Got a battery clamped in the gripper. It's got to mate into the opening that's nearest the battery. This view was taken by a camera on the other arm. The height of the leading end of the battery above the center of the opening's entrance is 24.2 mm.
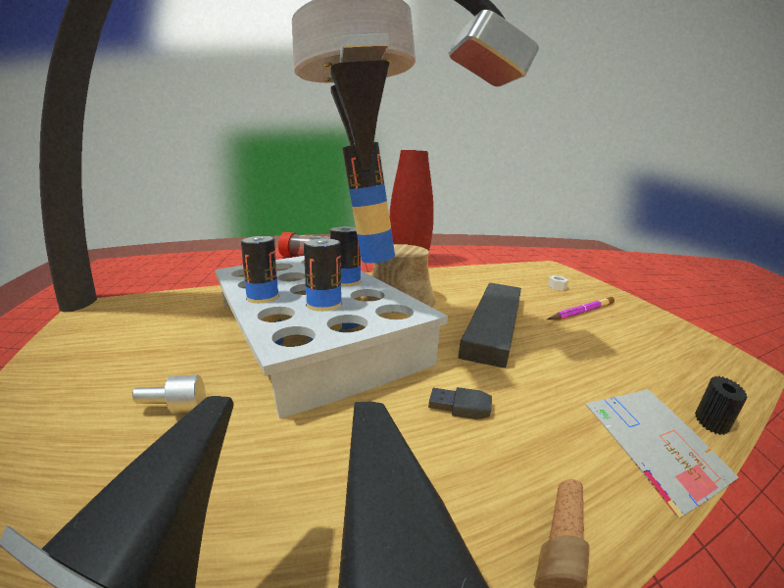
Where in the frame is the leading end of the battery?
[378, 258]

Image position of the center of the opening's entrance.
[367, 295]

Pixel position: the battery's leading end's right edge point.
[395, 255]

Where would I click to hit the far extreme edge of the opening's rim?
[367, 289]

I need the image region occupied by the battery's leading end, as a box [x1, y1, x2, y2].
[361, 252, 395, 263]

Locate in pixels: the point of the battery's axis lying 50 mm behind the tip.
[365, 177]

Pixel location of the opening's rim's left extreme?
[350, 294]

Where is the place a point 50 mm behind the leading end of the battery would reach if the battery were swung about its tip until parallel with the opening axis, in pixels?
[380, 176]

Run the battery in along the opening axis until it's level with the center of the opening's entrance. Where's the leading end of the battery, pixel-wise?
[377, 294]

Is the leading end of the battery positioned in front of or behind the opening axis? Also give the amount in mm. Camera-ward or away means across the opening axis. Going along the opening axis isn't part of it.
behind, 1.1 mm

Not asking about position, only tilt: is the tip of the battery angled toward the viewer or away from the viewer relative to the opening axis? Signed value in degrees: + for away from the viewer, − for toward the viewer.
2

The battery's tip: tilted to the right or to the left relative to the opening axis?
right

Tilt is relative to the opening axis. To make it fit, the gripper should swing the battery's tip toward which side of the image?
Left
